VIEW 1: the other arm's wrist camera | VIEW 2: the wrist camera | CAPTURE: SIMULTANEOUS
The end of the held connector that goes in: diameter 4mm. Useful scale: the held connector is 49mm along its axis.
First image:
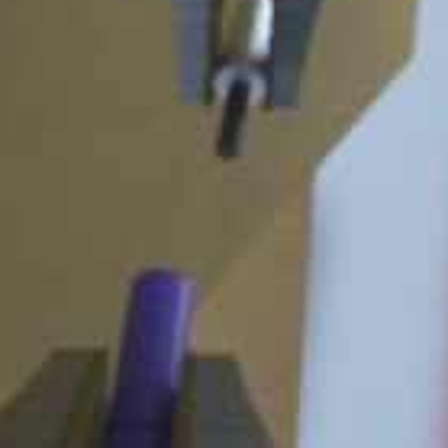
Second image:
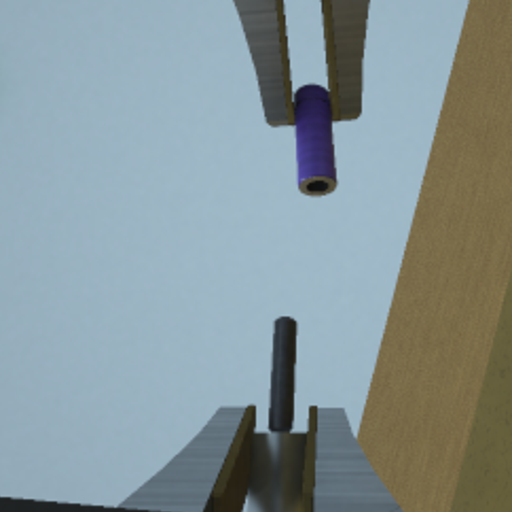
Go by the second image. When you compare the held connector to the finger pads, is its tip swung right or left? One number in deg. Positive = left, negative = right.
0
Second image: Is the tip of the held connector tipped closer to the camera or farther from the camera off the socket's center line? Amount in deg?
3° closer
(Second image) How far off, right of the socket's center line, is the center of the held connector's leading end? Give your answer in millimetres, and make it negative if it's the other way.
-7.0
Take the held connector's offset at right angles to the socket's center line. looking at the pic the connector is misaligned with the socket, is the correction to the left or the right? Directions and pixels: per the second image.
to the right
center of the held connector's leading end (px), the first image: [227, 153]
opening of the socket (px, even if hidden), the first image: [162, 287]
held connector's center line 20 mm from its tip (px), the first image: [240, 79]
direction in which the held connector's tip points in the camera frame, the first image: [-0.13, 0.54, -0.83]
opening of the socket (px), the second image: [317, 186]
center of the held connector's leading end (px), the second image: [285, 318]
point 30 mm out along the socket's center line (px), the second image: [327, 338]
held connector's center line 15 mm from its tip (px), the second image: [281, 412]
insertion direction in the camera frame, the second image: [-0.07, -0.87, 0.48]
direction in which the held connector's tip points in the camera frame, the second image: [0.01, -0.90, 0.43]
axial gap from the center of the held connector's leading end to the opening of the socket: 25.7 mm
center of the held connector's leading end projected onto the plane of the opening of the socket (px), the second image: [282, 191]
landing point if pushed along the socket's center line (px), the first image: [217, 295]
